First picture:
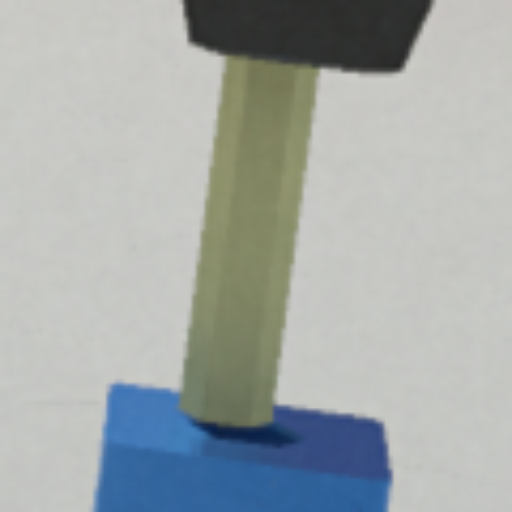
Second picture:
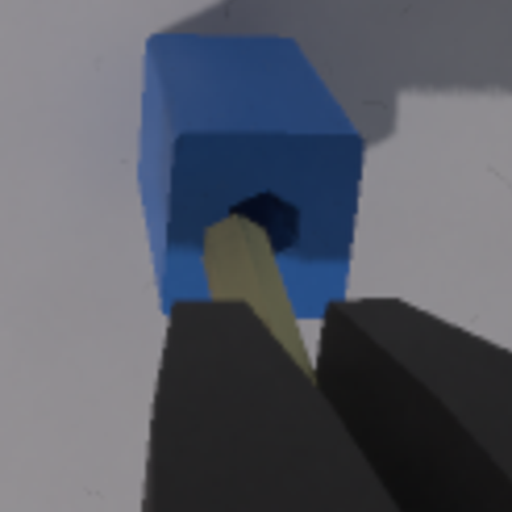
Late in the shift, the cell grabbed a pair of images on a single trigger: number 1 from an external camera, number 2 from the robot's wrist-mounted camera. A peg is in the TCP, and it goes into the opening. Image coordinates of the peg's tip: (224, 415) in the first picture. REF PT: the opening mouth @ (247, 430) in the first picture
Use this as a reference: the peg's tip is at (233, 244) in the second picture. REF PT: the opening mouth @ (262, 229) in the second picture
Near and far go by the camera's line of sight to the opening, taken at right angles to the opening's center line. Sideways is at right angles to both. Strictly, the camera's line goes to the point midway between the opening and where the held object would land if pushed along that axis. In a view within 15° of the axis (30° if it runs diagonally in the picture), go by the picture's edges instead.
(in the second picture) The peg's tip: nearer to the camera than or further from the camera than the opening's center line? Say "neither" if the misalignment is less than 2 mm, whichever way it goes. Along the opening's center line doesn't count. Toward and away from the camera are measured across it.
neither
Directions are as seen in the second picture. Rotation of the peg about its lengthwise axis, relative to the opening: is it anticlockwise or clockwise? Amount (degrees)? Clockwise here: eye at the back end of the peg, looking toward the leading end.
0°
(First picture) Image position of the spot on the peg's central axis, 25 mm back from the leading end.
(266, 107)
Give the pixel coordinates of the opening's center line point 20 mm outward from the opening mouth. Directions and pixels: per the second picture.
(296, 318)
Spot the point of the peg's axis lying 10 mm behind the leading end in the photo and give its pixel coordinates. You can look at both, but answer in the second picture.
(245, 287)
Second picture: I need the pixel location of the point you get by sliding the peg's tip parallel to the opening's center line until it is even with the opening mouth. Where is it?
(233, 243)
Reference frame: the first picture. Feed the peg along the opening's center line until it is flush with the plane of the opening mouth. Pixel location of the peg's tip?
(224, 418)
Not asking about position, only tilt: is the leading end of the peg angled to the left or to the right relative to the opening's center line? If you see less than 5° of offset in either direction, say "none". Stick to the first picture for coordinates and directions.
none
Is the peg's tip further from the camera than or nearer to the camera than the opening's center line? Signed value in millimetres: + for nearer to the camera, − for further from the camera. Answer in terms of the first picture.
-3.0
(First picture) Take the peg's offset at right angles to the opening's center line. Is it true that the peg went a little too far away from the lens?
Yes
